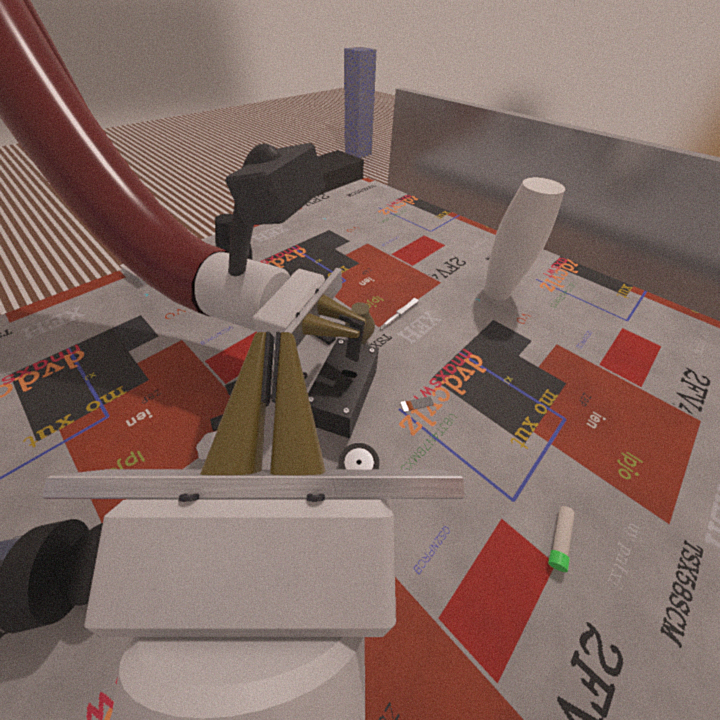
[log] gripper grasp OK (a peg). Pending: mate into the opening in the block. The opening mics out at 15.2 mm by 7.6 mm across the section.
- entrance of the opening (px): [349, 373]
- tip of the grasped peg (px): [351, 358]
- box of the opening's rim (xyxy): [341, 369, 357, 378]
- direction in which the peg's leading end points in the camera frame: [-0.14, 0.84, 0.52]
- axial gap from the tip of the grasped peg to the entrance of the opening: 17.4 mm
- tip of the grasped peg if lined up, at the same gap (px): [349, 361]
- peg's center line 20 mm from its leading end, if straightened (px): [352, 342]
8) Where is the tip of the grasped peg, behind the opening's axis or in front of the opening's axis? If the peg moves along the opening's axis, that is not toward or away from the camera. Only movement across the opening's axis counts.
behind
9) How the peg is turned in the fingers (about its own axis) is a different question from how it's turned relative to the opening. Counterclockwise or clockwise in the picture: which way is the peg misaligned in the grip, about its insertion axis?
clockwise
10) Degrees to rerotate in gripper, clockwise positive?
-15°
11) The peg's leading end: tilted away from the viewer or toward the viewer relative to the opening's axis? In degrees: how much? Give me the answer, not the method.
18° toward
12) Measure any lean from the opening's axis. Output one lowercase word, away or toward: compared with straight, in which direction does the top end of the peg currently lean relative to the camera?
away
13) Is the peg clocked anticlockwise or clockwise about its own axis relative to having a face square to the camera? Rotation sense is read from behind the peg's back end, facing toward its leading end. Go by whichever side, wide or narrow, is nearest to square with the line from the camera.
clockwise
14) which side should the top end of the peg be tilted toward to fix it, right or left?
left
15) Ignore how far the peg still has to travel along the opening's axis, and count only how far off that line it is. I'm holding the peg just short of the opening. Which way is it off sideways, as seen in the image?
Right.
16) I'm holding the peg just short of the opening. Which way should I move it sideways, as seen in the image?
Left.
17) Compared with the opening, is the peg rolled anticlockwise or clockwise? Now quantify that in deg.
19° clockwise
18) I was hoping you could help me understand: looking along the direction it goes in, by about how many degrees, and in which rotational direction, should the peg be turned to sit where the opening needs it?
19° counterclockwise
